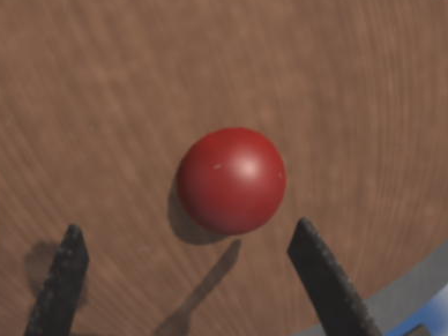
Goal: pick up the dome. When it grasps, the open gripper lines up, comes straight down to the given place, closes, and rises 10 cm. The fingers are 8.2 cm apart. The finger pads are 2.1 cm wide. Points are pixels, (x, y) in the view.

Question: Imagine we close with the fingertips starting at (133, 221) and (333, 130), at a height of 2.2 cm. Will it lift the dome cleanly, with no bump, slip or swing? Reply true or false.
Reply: false
